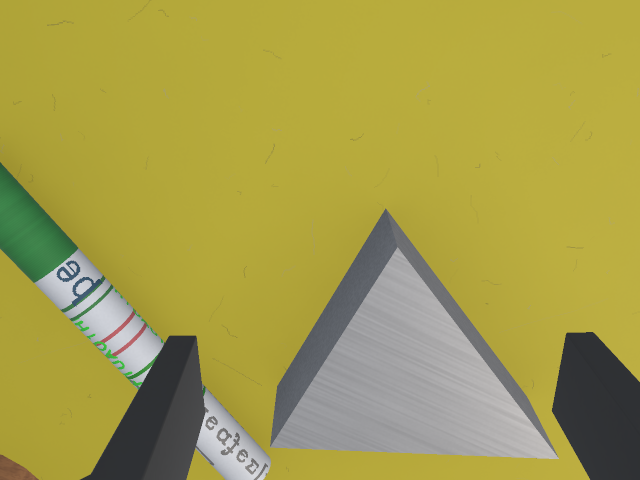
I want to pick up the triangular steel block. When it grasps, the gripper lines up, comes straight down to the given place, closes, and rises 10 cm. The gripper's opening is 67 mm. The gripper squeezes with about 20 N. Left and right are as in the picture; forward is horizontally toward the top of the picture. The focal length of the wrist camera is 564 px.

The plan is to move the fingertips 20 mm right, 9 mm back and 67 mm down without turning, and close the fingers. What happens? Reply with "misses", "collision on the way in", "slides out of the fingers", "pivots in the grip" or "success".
slides out of the fingers

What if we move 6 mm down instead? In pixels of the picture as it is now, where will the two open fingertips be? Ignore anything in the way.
(206, 358) and (547, 356)

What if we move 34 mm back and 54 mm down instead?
(246, 358) and (470, 356)

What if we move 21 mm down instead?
(220, 318) and (521, 315)
